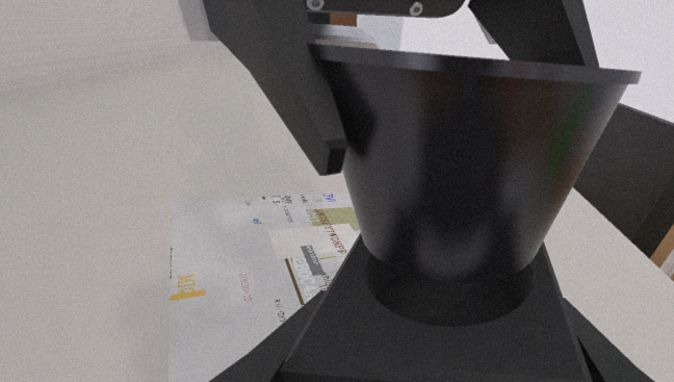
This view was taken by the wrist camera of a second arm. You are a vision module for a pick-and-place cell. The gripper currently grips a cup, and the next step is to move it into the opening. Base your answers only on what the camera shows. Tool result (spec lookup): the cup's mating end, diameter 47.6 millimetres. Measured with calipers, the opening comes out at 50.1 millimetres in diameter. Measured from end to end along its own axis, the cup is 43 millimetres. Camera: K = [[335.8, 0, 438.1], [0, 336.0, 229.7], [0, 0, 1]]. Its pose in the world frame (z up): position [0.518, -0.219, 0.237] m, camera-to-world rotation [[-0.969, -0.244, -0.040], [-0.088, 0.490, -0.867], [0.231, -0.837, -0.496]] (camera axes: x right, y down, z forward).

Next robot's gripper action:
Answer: Swing the cup's rear end 3.3 degrees left and 2.2 degrees toward the camera, pivoting on its leading end. Move the cup 2.4 mm away from the camera. Then guide it straight in.
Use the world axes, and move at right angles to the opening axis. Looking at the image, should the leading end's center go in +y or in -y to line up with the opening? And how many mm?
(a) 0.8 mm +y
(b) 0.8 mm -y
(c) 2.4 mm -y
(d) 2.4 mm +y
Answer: c
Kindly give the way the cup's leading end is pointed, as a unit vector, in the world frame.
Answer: [-0.16, 0.04, -0.99]
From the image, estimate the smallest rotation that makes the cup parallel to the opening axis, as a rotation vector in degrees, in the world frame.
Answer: [-2, 3, 1]
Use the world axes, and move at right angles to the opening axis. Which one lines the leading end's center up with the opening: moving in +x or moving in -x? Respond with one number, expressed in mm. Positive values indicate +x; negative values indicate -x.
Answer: 0.0
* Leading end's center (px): (449, 230)
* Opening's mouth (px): (448, 265)
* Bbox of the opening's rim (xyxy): [365, 225, 533, 326]
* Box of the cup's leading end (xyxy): [362, 198, 536, 282]
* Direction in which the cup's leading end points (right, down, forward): [-0.07, 0.88, 0.46]
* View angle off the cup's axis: 62.7 degrees
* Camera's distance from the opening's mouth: 10.3 cm
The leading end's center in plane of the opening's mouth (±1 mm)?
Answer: No
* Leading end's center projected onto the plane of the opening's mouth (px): (448, 270)
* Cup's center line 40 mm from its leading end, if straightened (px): (455, 71)
